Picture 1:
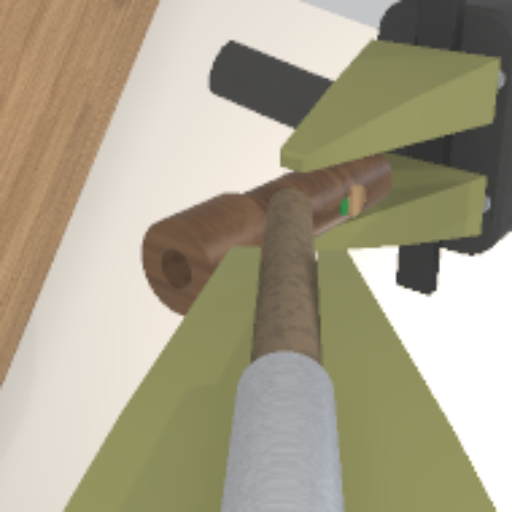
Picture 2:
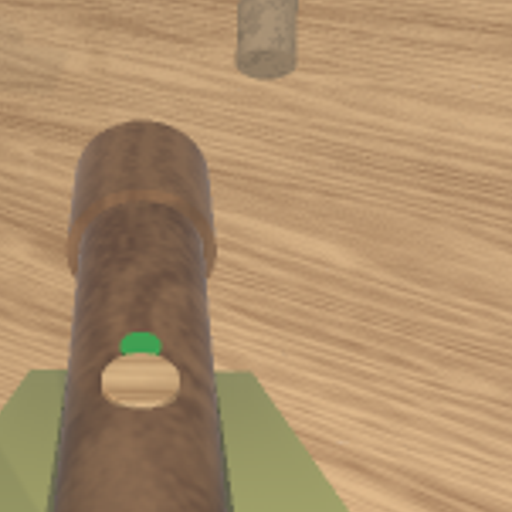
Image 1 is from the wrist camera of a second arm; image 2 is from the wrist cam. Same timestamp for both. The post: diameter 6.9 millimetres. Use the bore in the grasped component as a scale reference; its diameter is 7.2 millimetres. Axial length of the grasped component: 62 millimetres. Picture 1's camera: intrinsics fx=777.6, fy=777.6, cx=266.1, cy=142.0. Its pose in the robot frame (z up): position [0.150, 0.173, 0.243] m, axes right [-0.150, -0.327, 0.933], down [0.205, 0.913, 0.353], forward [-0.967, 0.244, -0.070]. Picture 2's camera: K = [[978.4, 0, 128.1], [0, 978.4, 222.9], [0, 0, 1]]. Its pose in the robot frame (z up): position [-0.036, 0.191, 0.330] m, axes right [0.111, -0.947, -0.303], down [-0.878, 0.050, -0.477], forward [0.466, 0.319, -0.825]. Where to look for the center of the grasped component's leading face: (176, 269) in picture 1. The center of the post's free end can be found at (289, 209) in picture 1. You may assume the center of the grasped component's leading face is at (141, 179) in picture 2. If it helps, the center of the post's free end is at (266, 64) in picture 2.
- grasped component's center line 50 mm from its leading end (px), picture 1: (335, 188)
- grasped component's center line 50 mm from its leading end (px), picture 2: (140, 468)
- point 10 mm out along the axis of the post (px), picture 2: (264, 142)
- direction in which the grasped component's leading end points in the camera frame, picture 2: [0.01, -0.55, 0.84]
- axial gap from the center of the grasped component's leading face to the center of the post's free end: 6.9 mm
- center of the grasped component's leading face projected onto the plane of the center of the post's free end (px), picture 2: (145, 131)
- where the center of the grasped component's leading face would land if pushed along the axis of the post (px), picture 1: (169, 286)

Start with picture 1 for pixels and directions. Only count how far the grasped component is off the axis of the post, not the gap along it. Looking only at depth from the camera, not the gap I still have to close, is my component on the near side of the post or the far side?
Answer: It's on the far side.

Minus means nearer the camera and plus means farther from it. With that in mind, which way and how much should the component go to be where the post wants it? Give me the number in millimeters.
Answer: -17.2 mm

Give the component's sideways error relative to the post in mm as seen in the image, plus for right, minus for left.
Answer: -16.0 mm

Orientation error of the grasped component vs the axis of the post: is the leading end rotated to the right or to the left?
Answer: left

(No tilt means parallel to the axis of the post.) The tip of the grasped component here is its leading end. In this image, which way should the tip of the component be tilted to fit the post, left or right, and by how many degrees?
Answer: Right, 34 degrees

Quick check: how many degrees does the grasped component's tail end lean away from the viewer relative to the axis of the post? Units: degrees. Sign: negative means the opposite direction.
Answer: -11

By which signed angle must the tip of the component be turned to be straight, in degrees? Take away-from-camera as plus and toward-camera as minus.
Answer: -11°
